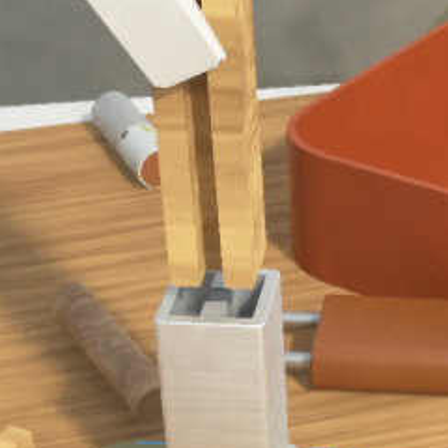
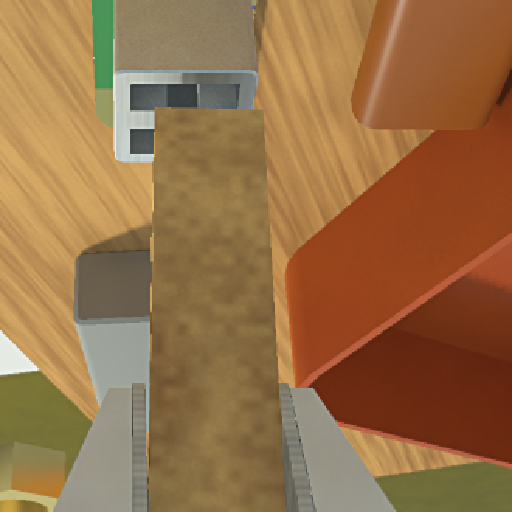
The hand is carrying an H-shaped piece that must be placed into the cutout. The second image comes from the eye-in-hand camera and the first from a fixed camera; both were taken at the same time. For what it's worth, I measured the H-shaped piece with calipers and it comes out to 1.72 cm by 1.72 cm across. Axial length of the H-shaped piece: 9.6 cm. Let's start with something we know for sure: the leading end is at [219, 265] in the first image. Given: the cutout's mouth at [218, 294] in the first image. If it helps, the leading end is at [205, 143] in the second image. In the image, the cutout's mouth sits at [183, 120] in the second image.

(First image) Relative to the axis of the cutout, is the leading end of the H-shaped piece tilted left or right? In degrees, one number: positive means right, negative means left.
0

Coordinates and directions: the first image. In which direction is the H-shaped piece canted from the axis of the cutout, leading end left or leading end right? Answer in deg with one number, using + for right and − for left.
0

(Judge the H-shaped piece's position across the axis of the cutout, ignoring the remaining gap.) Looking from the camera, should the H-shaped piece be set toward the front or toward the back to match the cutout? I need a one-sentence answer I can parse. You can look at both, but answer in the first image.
It should be set toward the front.

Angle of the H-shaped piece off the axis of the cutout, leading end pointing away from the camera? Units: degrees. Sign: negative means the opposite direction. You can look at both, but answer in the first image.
+1
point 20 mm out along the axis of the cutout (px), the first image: [212, 212]
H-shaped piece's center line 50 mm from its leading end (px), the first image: [202, 51]
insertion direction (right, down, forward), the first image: [-0.03, 0.88, 0.47]
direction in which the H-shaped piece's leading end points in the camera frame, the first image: [-0.02, 0.87, 0.50]
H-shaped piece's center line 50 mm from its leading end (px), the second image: [210, 418]
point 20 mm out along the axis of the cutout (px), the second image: [186, 216]
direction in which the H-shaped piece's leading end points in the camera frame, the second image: [0.03, -0.84, 0.55]
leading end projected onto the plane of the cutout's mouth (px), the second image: [204, 119]
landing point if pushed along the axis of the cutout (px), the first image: [221, 285]
